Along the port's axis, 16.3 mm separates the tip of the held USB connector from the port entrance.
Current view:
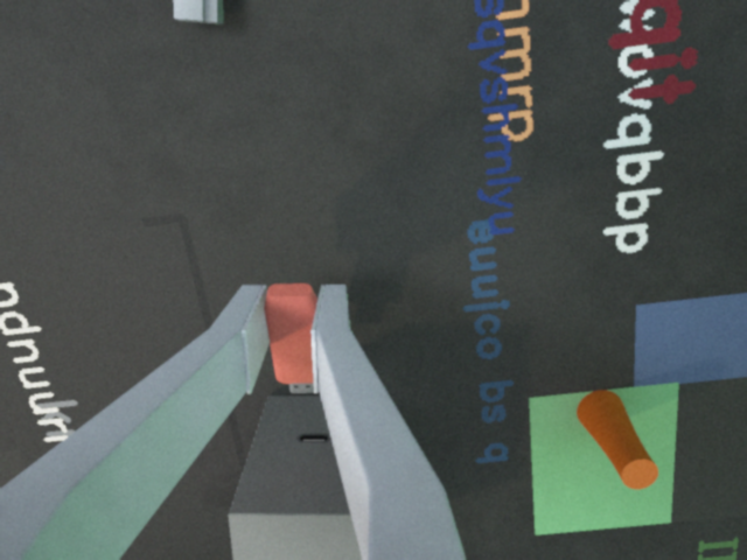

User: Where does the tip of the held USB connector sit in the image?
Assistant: [303, 390]
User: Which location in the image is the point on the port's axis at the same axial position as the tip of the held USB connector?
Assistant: [311, 393]
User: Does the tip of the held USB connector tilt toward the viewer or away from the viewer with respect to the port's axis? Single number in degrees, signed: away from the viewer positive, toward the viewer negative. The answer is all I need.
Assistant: 20.2
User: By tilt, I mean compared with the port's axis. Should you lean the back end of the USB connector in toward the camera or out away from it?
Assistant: away
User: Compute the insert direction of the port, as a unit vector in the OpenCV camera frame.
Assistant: [0.00, 0.94, 0.35]
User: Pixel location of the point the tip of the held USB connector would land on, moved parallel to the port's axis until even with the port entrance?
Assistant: [305, 434]
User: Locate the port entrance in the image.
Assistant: [313, 438]
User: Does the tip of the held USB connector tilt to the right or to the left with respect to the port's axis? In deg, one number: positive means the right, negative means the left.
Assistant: 2.9
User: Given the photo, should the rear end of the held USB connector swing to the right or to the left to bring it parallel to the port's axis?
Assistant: right
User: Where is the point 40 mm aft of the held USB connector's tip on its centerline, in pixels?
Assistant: [290, 294]
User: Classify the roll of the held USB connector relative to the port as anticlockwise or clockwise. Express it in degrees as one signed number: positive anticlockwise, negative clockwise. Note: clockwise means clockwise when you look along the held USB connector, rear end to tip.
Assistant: 0.8
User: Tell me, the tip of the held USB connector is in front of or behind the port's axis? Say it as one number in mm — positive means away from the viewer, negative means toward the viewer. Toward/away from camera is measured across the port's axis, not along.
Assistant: 2.3
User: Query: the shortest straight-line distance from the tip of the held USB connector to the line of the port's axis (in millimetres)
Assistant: 3.4 mm
